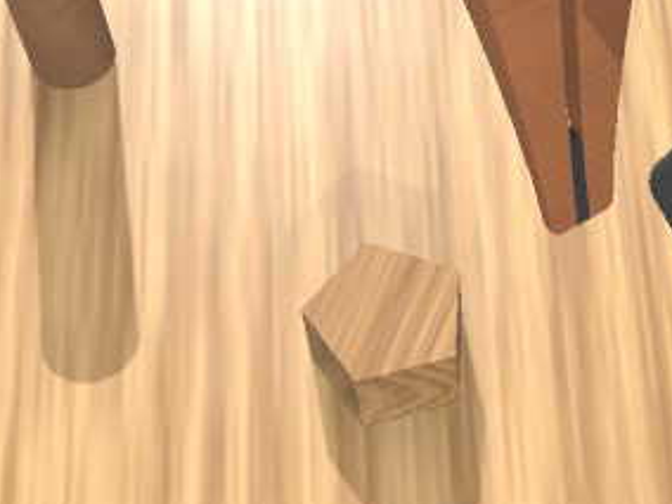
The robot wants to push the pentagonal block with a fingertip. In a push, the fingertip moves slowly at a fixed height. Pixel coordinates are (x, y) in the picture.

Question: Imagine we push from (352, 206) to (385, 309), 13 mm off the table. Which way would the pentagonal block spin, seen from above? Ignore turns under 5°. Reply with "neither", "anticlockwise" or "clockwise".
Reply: neither
